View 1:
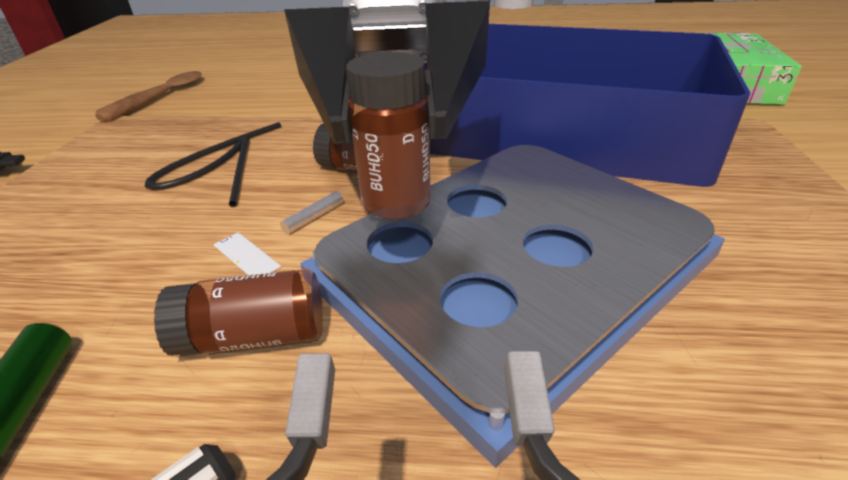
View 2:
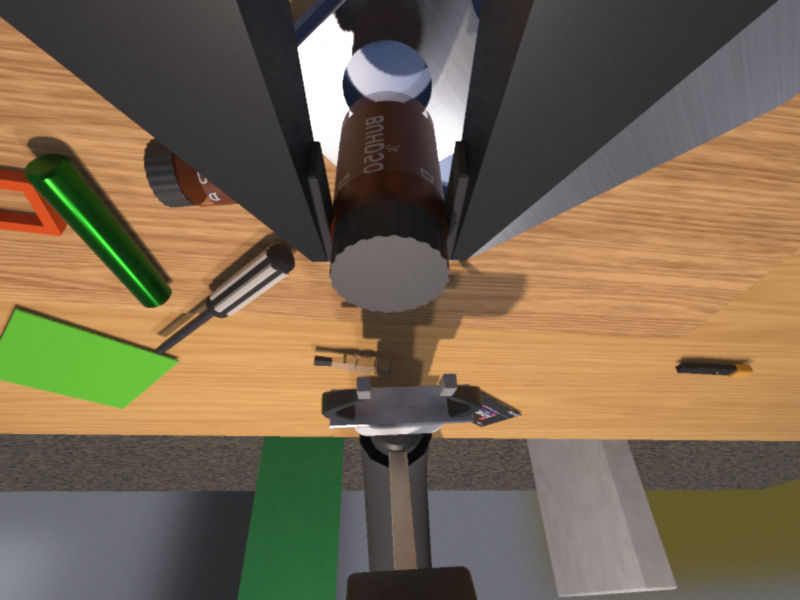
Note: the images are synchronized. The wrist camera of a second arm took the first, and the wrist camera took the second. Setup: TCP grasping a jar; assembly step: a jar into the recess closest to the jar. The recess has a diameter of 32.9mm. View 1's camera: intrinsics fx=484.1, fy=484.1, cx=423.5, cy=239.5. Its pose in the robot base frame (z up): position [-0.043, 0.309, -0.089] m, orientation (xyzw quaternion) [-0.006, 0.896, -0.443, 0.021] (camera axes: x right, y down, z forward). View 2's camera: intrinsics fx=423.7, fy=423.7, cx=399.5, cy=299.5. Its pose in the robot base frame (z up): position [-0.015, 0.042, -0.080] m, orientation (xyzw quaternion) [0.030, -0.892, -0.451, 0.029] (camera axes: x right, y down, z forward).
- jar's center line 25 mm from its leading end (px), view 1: [392, 153]
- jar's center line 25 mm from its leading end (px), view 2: [388, 181]
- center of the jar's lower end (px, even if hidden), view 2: [387, 134]
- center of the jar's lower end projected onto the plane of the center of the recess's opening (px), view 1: [399, 244]
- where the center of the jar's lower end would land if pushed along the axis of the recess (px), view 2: [387, 96]
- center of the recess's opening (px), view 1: [399, 241]
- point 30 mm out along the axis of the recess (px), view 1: [395, 189]
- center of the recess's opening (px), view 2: [387, 89]
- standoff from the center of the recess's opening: 24 mm
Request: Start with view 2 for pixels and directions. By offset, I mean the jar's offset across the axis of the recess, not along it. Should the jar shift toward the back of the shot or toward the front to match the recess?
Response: Toward the front
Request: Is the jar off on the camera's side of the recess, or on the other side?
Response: the other side
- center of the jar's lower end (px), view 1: [396, 202]
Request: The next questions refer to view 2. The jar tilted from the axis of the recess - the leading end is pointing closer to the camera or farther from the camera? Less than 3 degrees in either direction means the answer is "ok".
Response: ok
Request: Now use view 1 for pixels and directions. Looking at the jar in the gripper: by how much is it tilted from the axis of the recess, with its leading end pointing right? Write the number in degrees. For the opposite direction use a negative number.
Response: 0
